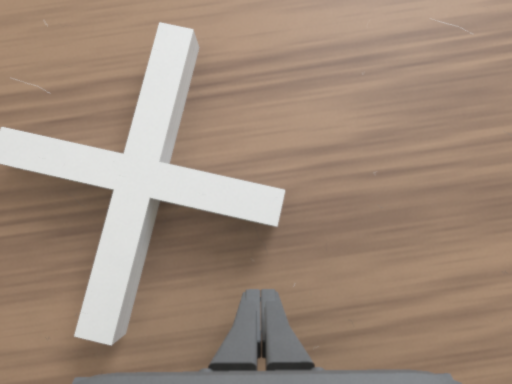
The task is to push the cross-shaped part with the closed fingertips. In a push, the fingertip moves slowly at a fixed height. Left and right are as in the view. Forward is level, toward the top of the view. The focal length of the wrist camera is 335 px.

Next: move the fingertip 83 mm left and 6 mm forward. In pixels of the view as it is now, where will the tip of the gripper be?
[82, 283]

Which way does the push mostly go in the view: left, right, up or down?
left

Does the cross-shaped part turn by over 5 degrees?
Yes

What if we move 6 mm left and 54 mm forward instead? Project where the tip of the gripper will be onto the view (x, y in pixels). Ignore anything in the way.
[247, 180]
